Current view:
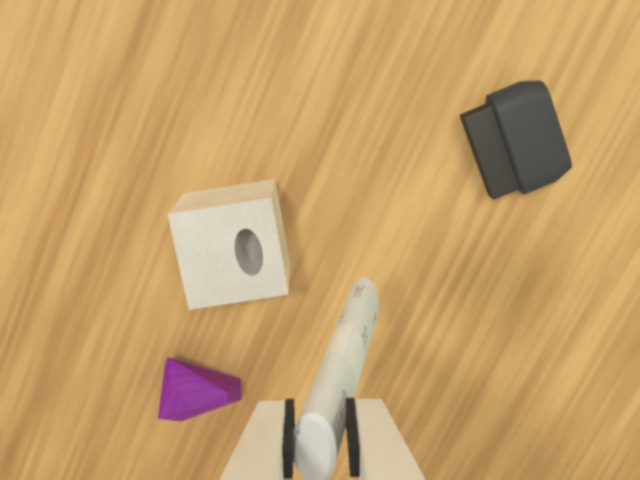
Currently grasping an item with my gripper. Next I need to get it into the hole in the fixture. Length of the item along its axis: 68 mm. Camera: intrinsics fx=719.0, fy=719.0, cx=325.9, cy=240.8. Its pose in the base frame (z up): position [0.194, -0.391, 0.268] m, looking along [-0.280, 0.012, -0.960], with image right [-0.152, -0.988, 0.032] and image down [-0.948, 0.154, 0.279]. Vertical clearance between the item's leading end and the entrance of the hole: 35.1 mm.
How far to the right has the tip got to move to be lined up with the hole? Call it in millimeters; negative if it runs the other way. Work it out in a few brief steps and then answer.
Tip at (364, 302), hole at (248, 252)
Gap along the axis ≈ 35.1 mm
Pushed straight in, it lands at (354, 262)
Its miss has a component of 106.1 px to the right
Scale that way ≈ 3.2 px/mm
Offset = 106.1 / 3.2 = 33.2 mm
Answer: -33.2
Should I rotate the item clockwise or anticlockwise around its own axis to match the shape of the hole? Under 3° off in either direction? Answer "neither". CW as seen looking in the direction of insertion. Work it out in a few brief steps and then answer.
Across its tip, its midline runs from (352, 301) to (375, 303)
Matched to the hole, that would run from (352, 303) to (375, 301)
So it's rolled about 8° clockwise
Answer: anticlockwise
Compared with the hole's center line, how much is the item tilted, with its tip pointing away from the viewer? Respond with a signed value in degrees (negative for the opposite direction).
-3
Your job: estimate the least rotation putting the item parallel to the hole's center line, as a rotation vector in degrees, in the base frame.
[13, 1, 0]
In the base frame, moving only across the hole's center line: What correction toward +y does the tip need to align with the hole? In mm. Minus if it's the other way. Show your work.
Move to the right ≈ -33.2 mm, along [-0.16, -0.99, 0.00]
Move away from the viewer ≈ -3.2 mm, along [-0.99, 0.16, 0.00]
y: -33.2 × -0.99 + -3.2 × 0.16 = 32.4 mm
Answer: 32.4
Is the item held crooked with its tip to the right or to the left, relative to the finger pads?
right
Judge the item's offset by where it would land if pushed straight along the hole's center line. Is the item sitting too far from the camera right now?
Yes
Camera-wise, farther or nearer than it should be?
Farther
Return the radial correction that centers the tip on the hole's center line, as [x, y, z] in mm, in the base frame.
[8.5, 32.2, 0.0]
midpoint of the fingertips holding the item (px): (320, 411)
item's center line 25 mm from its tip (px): (349, 344)
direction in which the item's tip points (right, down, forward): [0.18, -0.32, 0.93]
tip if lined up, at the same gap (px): (239, 291)
